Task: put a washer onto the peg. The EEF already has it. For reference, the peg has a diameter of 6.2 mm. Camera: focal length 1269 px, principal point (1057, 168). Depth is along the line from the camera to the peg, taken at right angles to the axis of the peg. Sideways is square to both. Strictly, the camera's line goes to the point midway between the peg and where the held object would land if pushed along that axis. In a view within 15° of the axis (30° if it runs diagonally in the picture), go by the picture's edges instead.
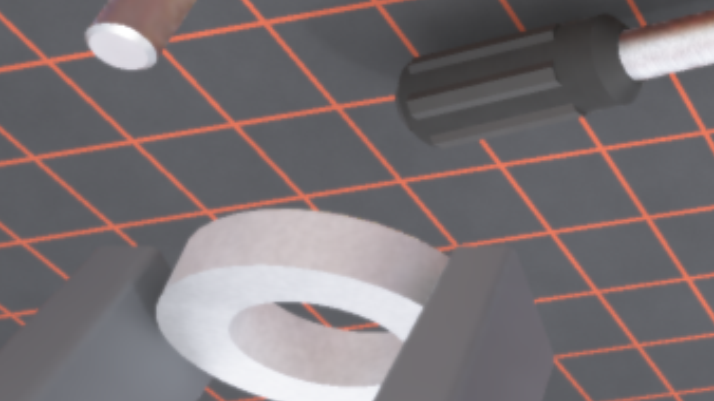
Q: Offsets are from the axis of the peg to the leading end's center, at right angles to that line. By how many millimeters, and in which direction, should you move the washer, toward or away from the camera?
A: 3.1 mm toward the camera
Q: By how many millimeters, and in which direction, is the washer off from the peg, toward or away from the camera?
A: 3.1 mm away from the camera
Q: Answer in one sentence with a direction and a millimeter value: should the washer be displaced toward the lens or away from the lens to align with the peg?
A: It should be displaced 3.1 mm toward the lens.
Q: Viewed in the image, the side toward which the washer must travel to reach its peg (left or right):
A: Left
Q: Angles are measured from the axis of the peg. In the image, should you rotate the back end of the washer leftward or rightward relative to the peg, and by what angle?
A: Leftward, 2°
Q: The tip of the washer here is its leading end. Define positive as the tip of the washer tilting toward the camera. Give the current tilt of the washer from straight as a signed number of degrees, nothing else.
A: 3
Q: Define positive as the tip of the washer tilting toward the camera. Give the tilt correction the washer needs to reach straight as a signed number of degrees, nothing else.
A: -3
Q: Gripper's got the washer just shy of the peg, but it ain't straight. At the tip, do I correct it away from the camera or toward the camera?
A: Away
